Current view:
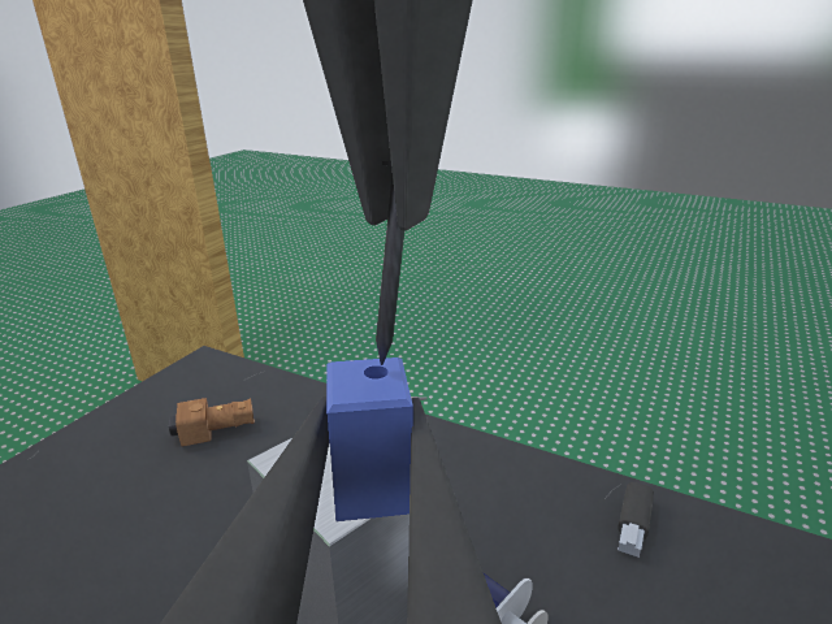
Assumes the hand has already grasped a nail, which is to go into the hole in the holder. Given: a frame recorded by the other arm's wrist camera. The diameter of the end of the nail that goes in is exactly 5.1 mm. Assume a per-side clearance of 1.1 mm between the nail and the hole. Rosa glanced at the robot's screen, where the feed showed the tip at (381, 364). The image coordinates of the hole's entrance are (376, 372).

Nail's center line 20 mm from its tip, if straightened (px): (380, 303)
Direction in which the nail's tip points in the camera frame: [-0.11, 0.96, 0.24]
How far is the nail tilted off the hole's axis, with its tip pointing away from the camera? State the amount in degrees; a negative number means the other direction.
-12
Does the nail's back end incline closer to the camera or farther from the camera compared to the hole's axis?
Farther
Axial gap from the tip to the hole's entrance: 0.0022 m
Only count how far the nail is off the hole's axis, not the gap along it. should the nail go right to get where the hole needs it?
no
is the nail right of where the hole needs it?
yes
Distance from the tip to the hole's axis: 0.0018 m
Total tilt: 14°
